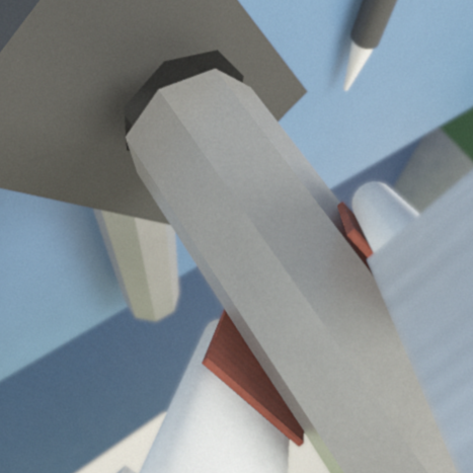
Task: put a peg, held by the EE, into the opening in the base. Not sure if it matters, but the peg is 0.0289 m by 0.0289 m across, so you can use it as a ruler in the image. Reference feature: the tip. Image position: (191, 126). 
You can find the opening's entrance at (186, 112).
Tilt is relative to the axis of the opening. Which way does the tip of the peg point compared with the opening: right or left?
Right

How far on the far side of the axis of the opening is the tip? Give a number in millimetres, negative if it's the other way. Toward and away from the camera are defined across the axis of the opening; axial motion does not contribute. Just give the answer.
-4

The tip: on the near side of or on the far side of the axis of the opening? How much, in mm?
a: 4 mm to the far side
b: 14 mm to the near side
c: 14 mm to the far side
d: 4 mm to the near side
d

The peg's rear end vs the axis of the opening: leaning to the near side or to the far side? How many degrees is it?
1 degree to the near side

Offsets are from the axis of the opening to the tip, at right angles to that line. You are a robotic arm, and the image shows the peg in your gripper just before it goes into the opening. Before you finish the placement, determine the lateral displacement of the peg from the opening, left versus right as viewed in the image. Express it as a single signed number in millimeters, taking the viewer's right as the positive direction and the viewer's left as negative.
-1 mm

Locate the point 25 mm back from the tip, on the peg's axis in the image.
(251, 212)

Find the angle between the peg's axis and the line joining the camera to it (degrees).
53

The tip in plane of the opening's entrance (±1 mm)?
no

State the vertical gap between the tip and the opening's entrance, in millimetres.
7

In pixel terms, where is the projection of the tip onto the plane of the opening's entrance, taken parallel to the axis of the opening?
(174, 105)
